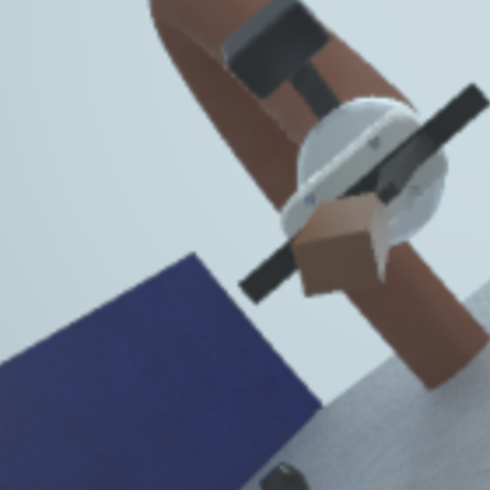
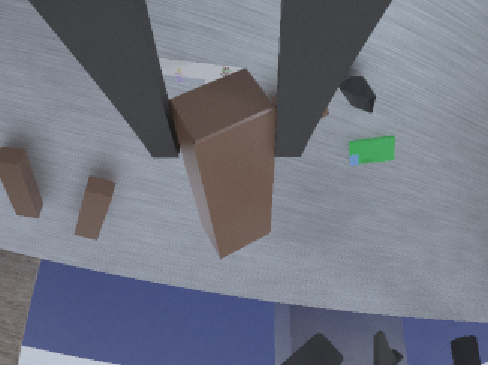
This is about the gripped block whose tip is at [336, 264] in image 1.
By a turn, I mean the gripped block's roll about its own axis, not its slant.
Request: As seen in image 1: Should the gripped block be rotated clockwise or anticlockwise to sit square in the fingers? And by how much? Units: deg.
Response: anticlockwise, 29°
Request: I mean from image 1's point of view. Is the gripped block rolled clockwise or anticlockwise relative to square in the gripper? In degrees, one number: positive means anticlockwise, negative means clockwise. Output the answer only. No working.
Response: -29
